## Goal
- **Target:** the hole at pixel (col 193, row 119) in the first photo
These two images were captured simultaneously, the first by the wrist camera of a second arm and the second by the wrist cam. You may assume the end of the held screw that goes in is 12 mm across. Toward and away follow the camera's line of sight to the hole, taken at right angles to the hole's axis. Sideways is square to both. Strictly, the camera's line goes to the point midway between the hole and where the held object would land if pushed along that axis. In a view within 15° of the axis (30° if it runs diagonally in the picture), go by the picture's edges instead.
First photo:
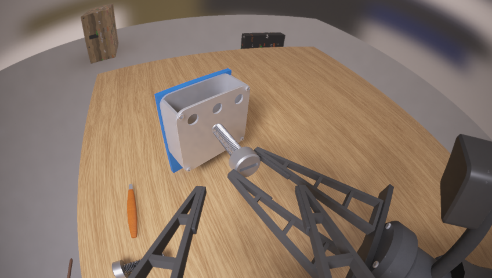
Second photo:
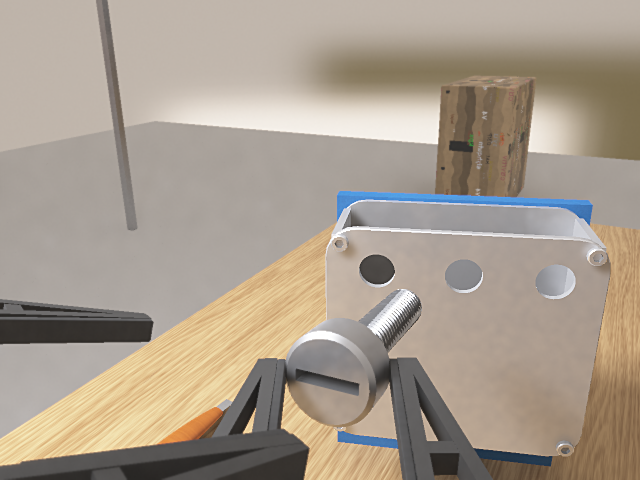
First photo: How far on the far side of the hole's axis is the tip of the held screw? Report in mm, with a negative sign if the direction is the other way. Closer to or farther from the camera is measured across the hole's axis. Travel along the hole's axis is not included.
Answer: 6.5
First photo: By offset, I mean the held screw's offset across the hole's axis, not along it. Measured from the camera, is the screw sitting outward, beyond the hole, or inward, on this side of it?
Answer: Outward
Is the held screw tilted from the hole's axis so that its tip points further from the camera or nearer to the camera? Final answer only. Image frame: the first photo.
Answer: Further
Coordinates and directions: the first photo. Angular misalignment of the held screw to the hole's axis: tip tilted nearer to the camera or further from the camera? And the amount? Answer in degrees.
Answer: 15 deg further
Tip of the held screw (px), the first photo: (217, 128)
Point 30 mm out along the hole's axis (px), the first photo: (211, 135)
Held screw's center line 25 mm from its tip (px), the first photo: (228, 142)
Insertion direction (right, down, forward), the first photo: [-0.68, -0.55, 0.49]
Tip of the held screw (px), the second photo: (404, 306)
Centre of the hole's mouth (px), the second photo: (376, 271)
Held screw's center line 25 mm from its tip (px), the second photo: (378, 331)
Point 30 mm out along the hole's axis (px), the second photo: (368, 309)
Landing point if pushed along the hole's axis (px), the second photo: (407, 274)
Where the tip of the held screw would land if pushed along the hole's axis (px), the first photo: (202, 115)
